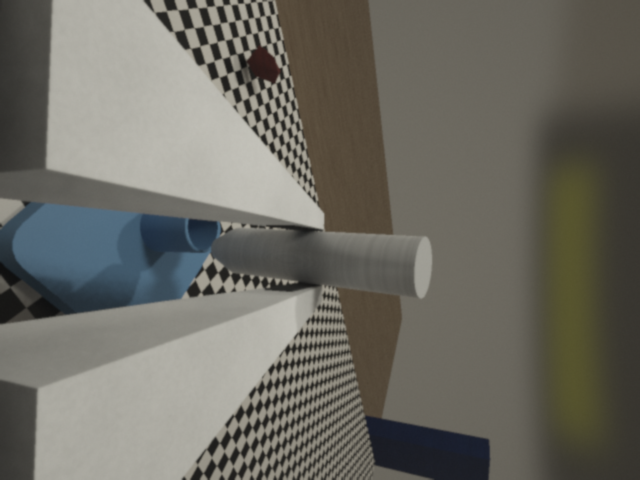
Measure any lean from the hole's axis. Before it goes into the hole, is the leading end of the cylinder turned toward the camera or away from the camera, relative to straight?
away
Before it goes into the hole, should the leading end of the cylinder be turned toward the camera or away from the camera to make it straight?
toward
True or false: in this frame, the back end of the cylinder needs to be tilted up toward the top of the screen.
True
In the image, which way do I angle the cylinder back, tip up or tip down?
Tip down
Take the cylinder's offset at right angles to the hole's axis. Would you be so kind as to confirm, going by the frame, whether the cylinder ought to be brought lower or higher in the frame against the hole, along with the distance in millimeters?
Higher, 11 mm
